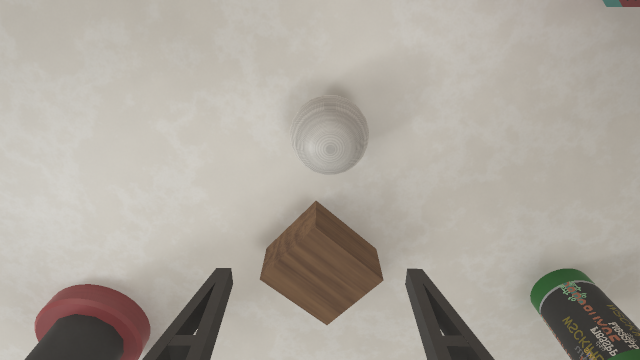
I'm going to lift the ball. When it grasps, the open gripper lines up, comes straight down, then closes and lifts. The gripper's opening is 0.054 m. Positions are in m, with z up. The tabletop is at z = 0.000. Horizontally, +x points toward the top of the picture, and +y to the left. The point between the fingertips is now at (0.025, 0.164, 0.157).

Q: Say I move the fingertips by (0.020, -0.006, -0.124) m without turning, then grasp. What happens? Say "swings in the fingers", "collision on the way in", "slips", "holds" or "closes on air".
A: slips

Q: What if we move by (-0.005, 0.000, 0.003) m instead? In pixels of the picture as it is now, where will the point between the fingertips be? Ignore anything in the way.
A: (320, 296)

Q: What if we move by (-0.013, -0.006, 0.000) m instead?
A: (337, 308)

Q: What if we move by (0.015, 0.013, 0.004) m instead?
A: (274, 245)

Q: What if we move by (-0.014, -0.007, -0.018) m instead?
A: (337, 275)

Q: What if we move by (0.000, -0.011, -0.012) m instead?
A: (351, 253)

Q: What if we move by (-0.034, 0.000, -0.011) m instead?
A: (319, 328)

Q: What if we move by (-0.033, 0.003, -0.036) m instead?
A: (311, 281)
